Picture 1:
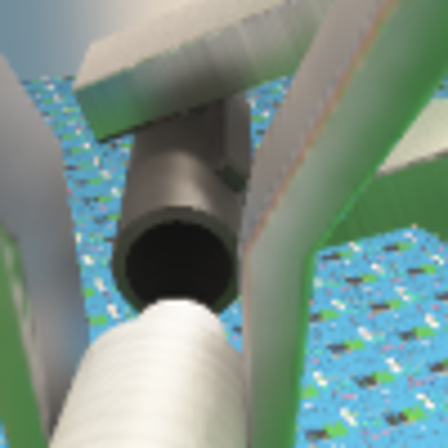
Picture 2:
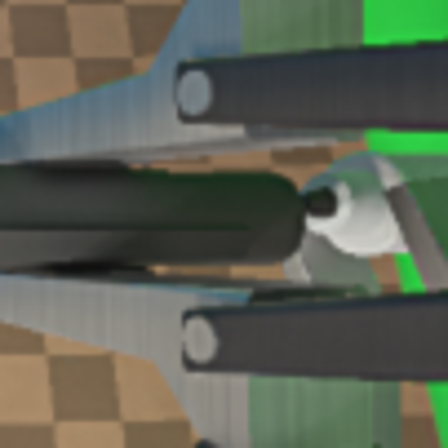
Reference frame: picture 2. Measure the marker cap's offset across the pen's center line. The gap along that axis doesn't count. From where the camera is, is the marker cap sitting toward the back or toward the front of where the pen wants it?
back

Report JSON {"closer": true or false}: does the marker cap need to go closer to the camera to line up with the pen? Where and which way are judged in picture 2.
{"closer": true}

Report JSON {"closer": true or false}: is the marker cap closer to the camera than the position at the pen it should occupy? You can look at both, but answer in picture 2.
{"closer": false}

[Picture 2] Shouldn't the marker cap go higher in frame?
Yes

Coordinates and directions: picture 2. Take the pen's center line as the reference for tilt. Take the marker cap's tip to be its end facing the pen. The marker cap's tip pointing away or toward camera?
toward

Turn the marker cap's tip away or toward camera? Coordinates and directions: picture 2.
away

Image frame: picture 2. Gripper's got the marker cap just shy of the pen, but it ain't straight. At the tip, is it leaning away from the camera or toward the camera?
Toward
